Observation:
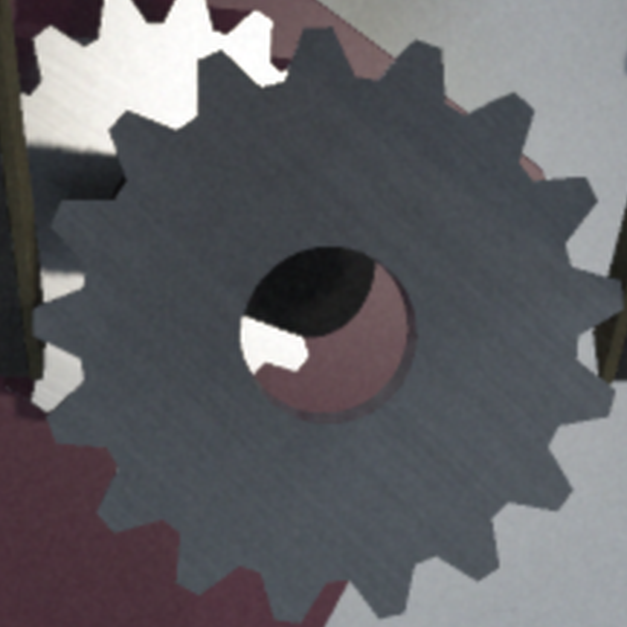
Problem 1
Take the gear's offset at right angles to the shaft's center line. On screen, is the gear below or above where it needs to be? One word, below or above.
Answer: below
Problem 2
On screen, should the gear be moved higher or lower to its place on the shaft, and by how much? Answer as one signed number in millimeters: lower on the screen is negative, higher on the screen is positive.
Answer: +5.1 mm
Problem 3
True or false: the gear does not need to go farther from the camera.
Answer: False
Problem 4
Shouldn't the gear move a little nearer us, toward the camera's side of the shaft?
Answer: No
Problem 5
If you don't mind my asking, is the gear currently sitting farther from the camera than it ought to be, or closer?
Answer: closer
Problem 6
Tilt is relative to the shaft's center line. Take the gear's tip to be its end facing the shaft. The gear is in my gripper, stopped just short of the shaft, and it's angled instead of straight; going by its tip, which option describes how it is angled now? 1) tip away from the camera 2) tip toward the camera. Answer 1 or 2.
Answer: 1
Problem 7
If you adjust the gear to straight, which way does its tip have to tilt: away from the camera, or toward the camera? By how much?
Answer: Toward the camera, 28 degrees
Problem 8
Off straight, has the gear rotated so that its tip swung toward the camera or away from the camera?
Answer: Away from the camera
